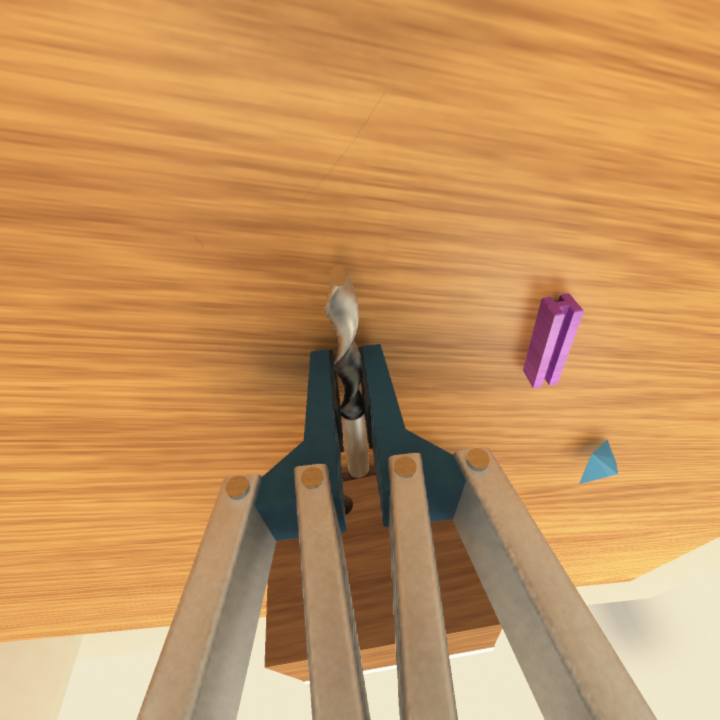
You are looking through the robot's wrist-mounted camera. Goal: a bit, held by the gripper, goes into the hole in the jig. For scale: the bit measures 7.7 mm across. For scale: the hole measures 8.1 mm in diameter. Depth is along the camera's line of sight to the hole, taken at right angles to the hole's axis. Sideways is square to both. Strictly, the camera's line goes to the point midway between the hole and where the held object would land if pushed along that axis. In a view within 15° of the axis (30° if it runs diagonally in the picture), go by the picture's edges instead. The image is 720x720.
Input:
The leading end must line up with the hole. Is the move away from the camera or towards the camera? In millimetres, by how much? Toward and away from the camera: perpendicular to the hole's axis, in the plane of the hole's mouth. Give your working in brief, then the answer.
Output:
Leading end at (358, 469), hole at (342, 505)
Gap along the axis ≈ 11.8 mm
Pushed straight in, it lands at (363, 483)
Its miss has a component of 10.8 px away from the camera
Scale that way ≈ 2.41 px/mm
Offset = 10.8 / 2.41 = 4.5 mm
=> 4.5 mm towards

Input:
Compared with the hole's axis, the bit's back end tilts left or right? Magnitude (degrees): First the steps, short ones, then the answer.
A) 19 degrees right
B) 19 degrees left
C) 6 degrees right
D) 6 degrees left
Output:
Leading end at (358, 469)
50 mm back along its center line: (349, 384)
If it were straight, that would be at (328, 383)
The difference has a component of 19.0 px right
At about 3.58 px/mm, that's 19.0 / 3.58 = 5.3 mm
Its back end leans asin(5.3 / 50) = 6° that way, so its leading end points left
=> C

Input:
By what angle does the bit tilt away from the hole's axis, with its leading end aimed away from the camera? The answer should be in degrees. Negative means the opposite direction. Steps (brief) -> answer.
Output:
Leading end at (358, 469)
50 mm back along its center line: (349, 384)
If it were straight, that would be at (328, 383)
The difference has a component of 8.8 px towards the camera
At about 2.68 px/mm, that's 8.8 / 2.68 = 3.3 mm
Its back end leans asin(3.3 / 50) = 4° that way, so its leading end points away from the camera
=> +4
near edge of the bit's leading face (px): (361, 476)
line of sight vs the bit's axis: 27 degrees
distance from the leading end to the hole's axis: 11.6 mm
